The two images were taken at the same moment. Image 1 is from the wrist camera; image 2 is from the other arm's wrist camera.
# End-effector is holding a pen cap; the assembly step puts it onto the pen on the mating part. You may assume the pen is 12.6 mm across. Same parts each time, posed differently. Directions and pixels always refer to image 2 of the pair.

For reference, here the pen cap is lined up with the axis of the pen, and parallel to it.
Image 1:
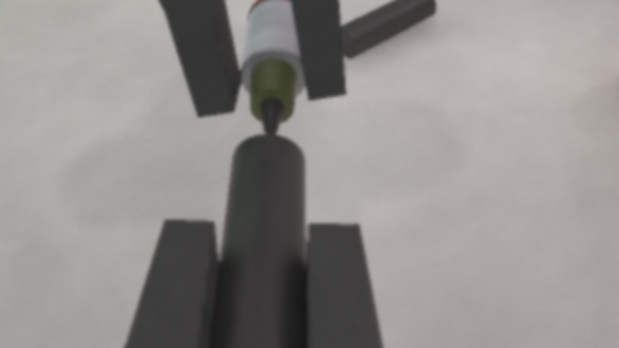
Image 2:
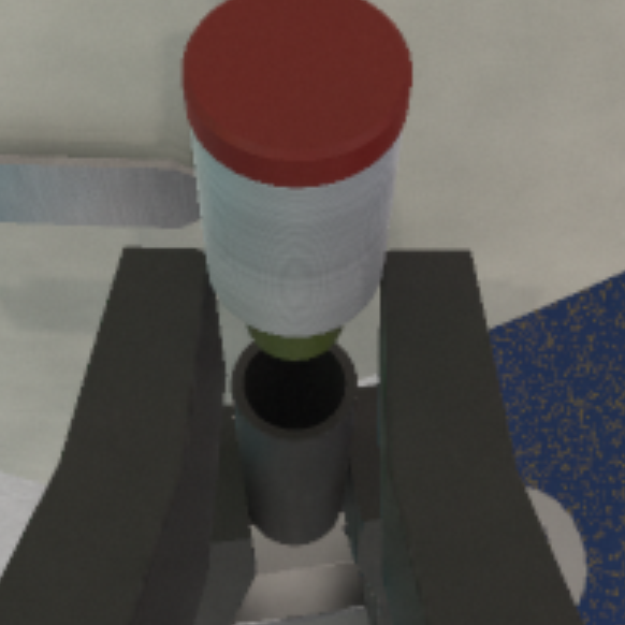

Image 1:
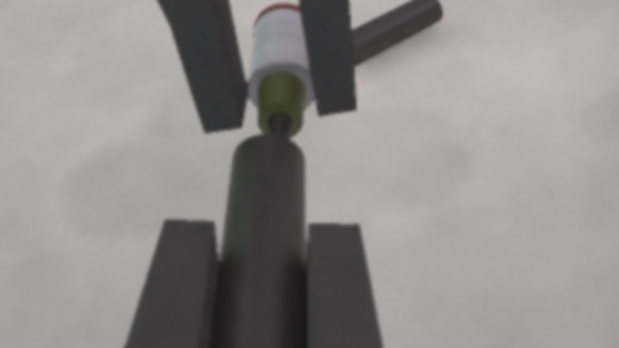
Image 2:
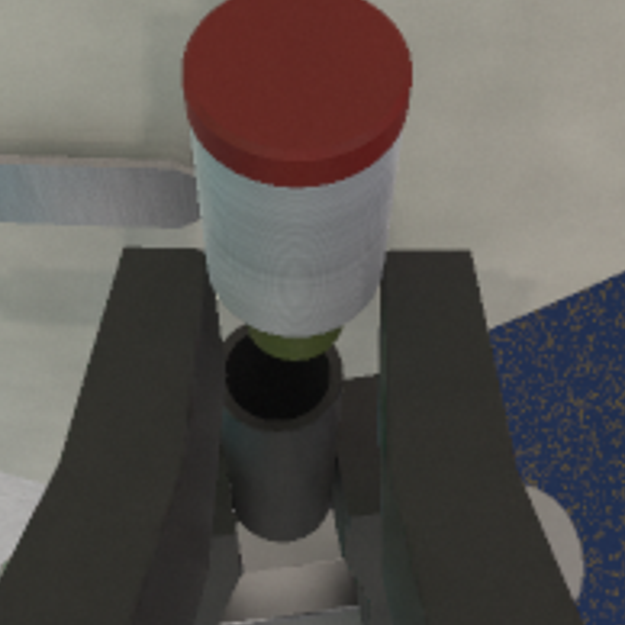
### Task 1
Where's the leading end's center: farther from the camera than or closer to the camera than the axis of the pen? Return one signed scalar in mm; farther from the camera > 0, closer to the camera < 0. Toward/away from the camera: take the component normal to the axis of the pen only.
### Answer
-0.8
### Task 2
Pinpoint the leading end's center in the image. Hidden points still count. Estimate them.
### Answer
(277, 372)

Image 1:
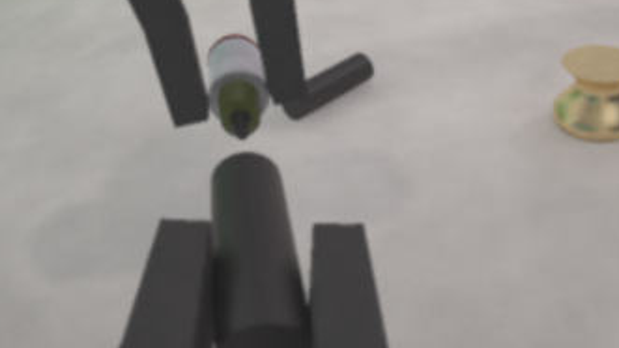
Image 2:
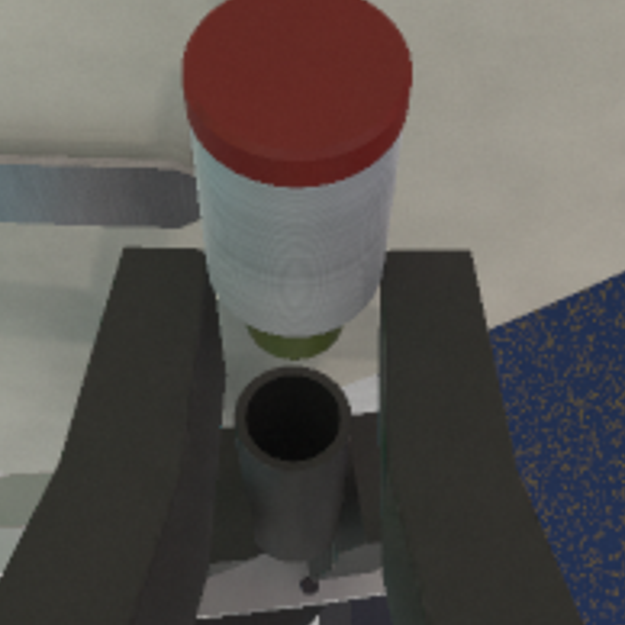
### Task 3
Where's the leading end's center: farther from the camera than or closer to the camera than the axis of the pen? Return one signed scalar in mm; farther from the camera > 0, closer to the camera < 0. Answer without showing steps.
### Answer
-0.1
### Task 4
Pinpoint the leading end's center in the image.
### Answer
(293, 417)

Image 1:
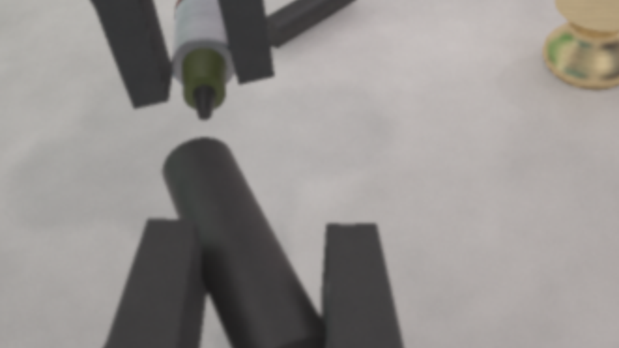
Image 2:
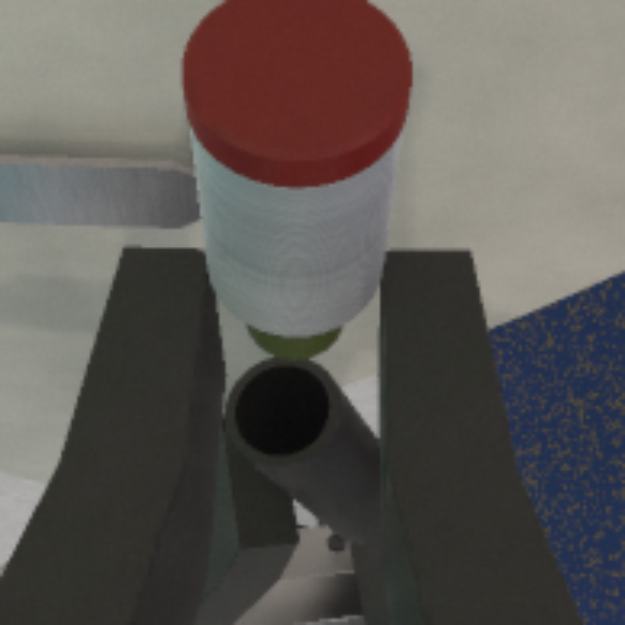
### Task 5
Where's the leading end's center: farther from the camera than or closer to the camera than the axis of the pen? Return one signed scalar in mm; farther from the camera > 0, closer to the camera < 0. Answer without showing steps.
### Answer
-0.8
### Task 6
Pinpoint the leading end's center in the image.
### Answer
(281, 410)

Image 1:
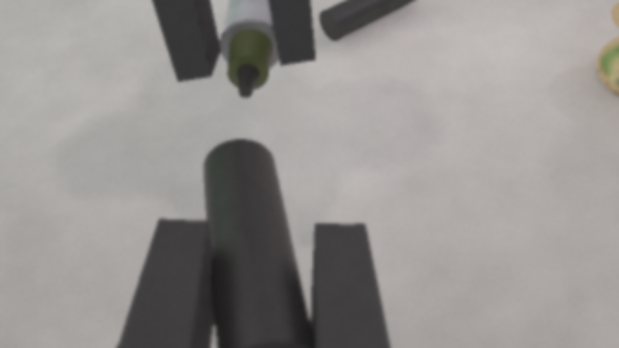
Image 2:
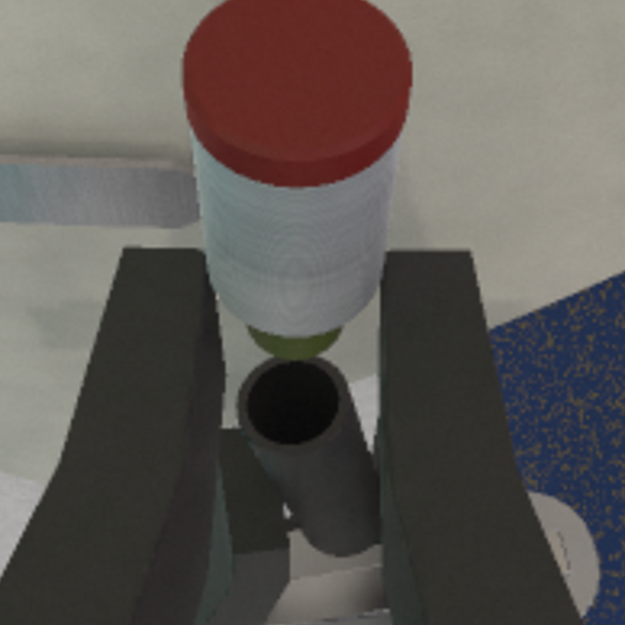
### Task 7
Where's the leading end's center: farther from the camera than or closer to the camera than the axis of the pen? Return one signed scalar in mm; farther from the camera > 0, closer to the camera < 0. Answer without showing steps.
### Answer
2.7
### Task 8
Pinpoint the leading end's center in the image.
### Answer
(292, 402)

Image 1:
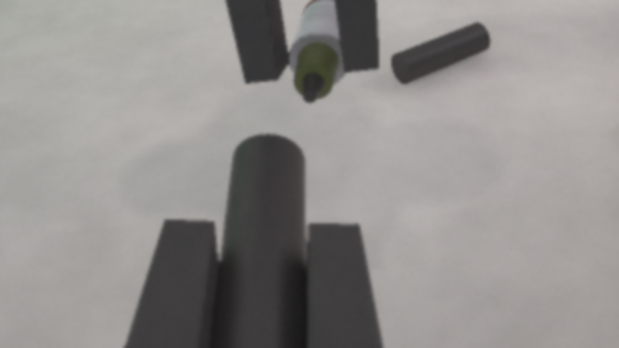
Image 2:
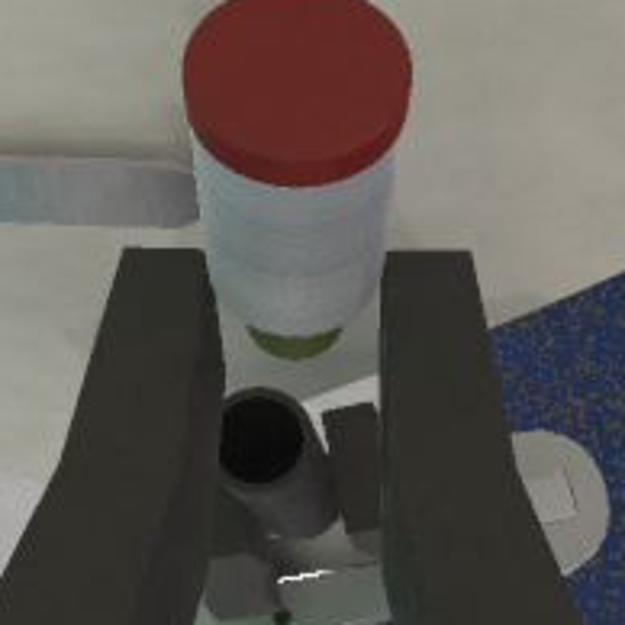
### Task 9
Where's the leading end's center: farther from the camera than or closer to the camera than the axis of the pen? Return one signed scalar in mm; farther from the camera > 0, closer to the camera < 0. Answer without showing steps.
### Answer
-0.9
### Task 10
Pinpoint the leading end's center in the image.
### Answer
(258, 440)
